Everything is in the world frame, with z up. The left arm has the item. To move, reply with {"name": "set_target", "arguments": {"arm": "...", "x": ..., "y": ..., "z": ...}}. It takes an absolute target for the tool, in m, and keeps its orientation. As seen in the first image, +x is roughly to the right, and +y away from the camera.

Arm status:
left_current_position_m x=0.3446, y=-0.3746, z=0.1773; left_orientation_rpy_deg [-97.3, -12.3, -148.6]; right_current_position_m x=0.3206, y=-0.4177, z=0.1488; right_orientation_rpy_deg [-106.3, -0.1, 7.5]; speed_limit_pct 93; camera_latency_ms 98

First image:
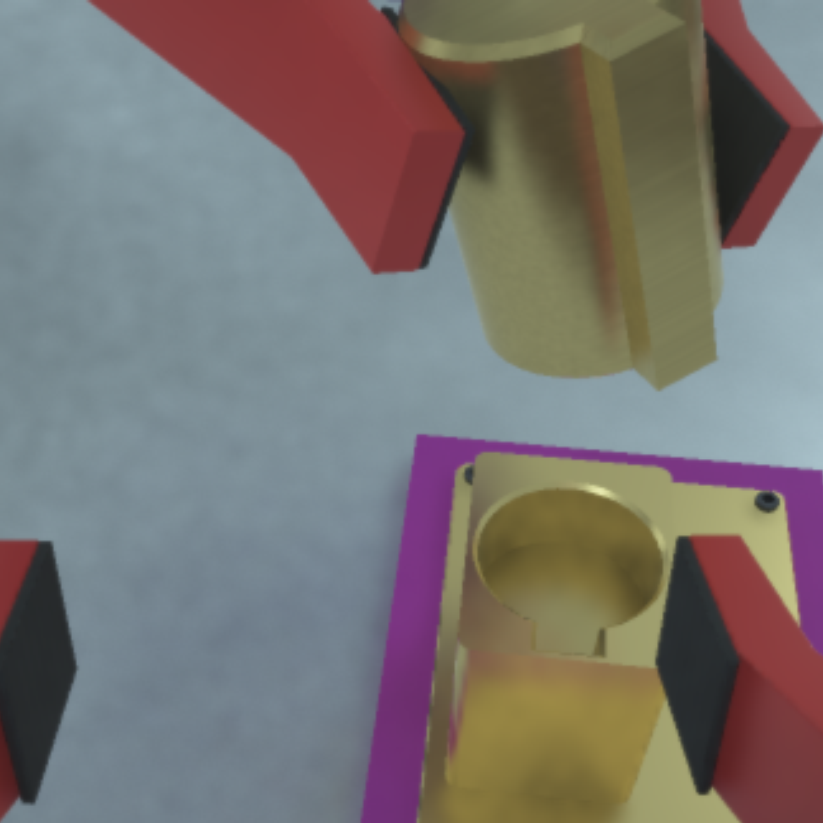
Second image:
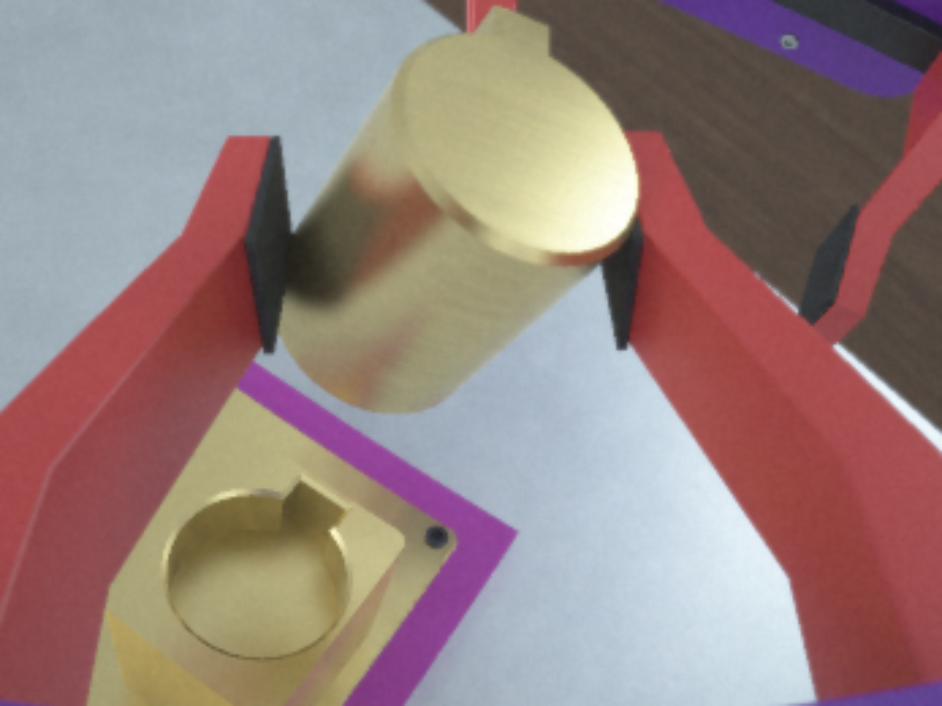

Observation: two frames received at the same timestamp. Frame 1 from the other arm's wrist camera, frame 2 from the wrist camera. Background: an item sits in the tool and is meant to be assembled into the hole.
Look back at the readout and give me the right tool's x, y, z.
x=0.3206, y=-0.4177, z=0.1488
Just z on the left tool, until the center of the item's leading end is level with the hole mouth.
{"name": "set_target", "arguments": {"arm": "left", "x": 0.3446, "y": -0.3746, "z": 0.1051}}
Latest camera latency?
98 ms
